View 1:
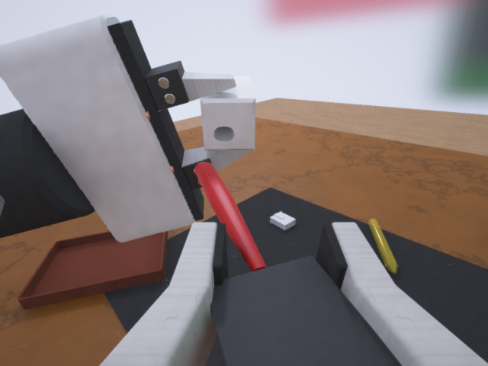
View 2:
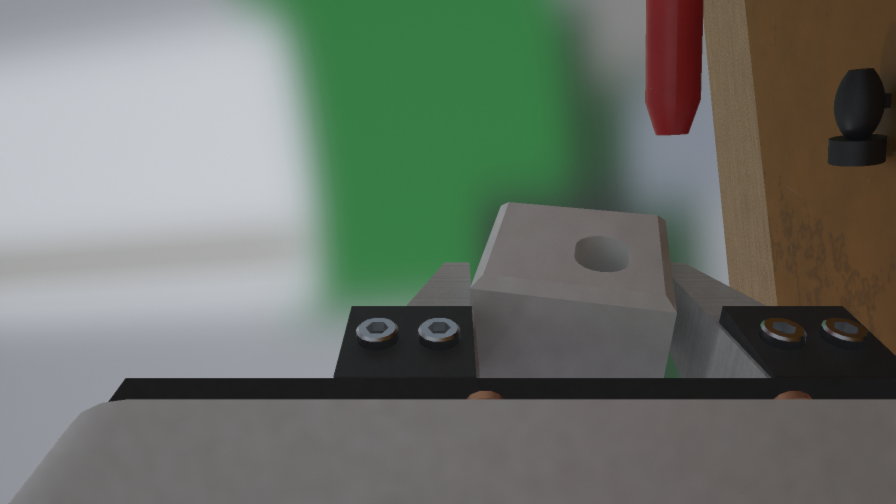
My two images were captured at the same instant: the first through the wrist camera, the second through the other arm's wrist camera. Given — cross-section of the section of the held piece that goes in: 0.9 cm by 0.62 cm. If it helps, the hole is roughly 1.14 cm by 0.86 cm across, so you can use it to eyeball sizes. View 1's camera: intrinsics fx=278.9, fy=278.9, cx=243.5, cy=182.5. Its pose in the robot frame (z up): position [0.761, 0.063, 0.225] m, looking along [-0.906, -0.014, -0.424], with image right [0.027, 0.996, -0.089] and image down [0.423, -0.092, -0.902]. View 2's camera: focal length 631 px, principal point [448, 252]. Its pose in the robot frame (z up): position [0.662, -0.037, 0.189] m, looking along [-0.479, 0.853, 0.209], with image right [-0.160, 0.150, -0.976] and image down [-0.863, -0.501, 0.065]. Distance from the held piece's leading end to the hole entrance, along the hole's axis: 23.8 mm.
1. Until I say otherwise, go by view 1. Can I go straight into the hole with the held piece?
Not yet. Swing the held piece's back end 15.7 deg left and 9.5 deg to the far side, pivoting on its leading end. Move the held piece 9 mm right and 8 mm to the near side. Then guide it straight in.
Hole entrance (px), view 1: [224, 134]
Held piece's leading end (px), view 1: [202, 165]
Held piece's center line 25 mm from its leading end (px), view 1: [214, 187]
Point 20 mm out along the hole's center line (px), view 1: [223, 150]
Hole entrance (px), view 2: [602, 253]
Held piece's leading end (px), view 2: [671, 134]
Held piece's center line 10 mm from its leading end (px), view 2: [673, 49]
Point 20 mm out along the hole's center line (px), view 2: [617, 132]
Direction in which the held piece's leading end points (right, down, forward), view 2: [0.06, 0.98, 0.21]
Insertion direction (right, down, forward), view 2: [0.02, 0.86, 0.50]
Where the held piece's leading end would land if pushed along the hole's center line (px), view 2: [644, 293]
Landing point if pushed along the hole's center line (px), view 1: [205, 144]
